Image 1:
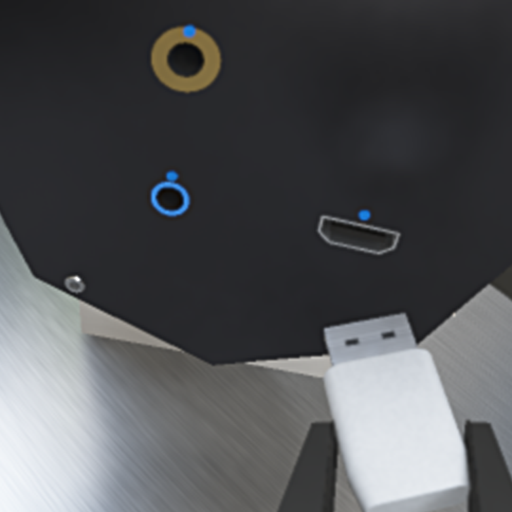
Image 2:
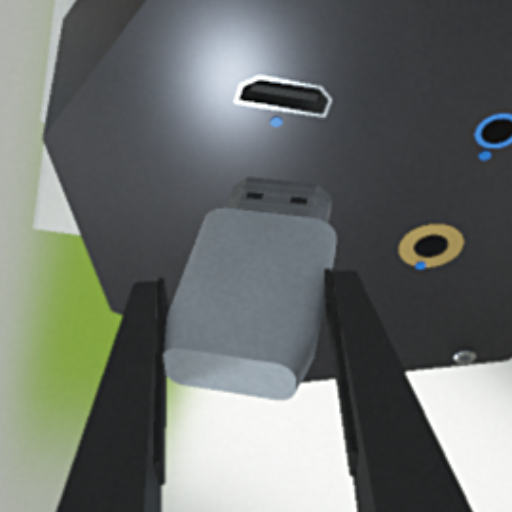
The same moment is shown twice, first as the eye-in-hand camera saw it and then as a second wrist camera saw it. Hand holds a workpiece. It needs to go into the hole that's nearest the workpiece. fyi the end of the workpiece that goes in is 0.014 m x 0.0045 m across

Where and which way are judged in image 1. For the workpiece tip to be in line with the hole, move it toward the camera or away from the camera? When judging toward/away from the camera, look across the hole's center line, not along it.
Toward
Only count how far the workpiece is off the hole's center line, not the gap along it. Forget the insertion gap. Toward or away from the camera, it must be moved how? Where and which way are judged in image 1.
Toward the camera
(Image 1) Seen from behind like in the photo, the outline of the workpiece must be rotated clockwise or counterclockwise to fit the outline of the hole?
clockwise
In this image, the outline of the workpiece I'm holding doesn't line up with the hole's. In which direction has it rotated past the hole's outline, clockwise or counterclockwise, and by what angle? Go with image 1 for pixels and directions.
Counterclockwise, 17°.
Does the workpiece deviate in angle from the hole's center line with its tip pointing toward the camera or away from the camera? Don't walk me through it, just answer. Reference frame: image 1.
Toward
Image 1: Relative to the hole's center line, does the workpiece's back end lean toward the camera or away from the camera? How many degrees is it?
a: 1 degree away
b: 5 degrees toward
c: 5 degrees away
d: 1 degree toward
c
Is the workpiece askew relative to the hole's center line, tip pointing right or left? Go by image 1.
Left
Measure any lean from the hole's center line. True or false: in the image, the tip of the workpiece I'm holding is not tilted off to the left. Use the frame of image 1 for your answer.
False
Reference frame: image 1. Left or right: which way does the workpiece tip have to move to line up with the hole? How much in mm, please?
Left, 2.5 mm
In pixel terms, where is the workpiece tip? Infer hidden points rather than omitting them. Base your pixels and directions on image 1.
[364, 328]
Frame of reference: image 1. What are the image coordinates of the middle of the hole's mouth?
[357, 236]
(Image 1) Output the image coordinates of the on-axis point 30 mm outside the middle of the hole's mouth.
[348, 342]
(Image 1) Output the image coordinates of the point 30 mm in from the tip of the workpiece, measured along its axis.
[410, 479]
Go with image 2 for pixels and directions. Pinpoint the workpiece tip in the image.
[282, 192]
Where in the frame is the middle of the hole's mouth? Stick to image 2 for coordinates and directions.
[285, 95]
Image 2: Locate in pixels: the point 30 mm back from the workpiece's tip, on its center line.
[236, 347]
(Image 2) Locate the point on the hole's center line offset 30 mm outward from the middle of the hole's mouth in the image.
[302, 229]
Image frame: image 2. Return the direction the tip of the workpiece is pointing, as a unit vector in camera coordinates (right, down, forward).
[0.26, -0.61, 0.75]
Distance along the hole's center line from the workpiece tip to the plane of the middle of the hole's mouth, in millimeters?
24.4 mm
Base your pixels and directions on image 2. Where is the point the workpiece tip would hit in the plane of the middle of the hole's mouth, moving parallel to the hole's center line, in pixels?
[270, 86]
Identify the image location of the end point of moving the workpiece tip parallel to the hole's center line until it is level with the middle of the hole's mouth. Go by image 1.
[369, 244]
